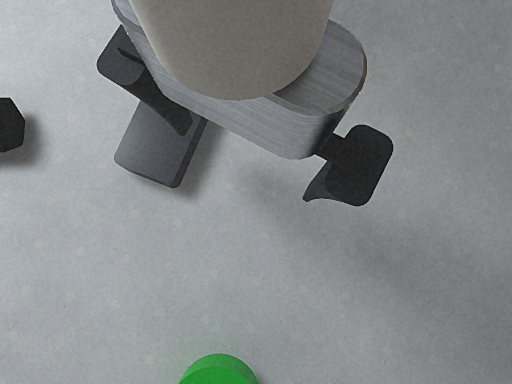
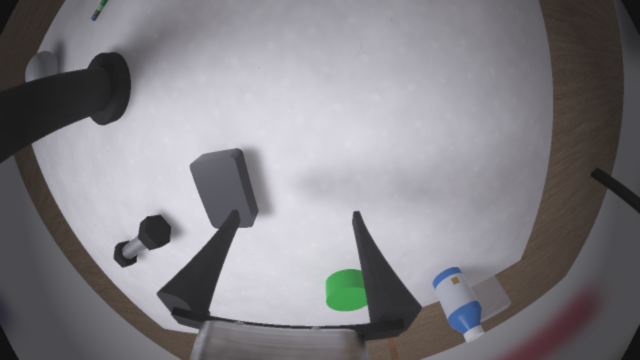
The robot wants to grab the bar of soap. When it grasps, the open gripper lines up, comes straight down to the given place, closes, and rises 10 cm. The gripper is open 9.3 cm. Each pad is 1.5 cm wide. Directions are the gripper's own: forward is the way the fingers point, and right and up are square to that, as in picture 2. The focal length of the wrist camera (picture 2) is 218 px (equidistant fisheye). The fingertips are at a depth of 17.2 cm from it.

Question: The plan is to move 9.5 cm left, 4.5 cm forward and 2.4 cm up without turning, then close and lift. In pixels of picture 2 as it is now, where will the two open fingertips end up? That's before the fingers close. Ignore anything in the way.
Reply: [170, 168] and [247, 167]

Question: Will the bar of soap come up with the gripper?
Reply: Yes

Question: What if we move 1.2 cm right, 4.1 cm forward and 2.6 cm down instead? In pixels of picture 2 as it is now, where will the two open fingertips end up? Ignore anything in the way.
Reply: [266, 214] and [355, 214]

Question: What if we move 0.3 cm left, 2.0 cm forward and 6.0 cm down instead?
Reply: [253, 250] and [341, 251]

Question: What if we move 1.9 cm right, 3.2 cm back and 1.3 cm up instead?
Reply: [248, 229] and [387, 229]
